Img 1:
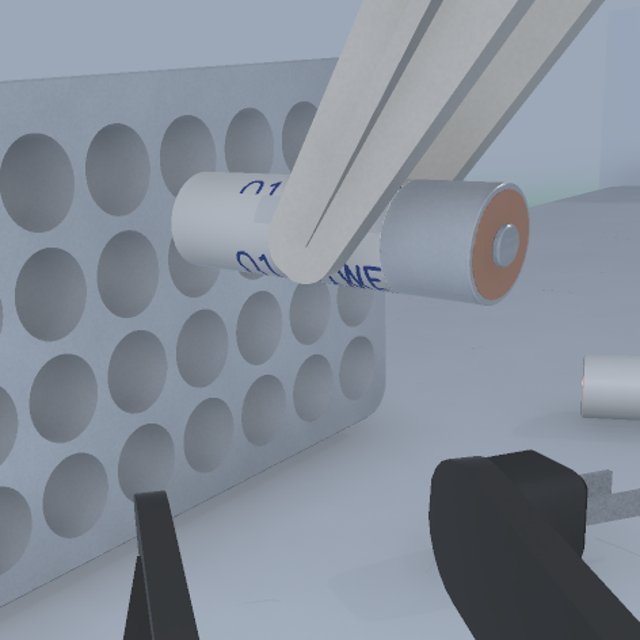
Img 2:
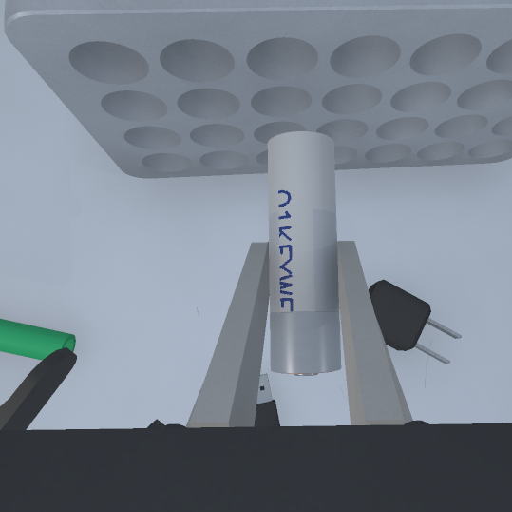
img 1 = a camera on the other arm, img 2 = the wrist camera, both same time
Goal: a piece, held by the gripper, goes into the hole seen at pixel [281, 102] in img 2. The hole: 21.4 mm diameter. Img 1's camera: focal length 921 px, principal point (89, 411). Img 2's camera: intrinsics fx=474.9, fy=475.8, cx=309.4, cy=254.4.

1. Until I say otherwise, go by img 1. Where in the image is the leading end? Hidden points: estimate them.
(202, 219)
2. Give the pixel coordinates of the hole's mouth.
(128, 274)
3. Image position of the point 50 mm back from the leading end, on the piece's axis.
(398, 236)
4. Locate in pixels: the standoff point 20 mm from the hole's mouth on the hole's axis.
(190, 278)
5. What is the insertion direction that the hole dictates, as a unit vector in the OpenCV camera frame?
[-0.67, -0.15, 0.72]
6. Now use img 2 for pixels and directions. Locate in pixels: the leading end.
(300, 143)
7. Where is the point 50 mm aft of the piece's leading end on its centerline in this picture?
(304, 302)
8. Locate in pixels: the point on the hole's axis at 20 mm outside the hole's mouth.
(285, 156)
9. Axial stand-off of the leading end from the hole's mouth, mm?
21 mm
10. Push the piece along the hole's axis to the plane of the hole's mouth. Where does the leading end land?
(296, 82)
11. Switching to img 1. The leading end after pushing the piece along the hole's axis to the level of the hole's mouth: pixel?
(137, 219)
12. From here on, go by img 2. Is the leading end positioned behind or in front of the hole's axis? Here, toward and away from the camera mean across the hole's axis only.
In front
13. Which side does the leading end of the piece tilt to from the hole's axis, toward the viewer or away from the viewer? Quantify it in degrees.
Toward, 3.2°
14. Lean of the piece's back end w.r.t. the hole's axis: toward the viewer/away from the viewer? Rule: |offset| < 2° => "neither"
Away
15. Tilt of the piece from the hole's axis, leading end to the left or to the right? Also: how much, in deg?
Right, 2.9°
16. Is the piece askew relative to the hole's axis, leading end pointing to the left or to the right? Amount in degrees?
Right, 2.9°
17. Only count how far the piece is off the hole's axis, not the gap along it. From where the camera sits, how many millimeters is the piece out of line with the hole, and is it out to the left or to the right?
5 mm, to the right
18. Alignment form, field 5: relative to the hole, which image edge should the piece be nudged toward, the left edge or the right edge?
Left edge
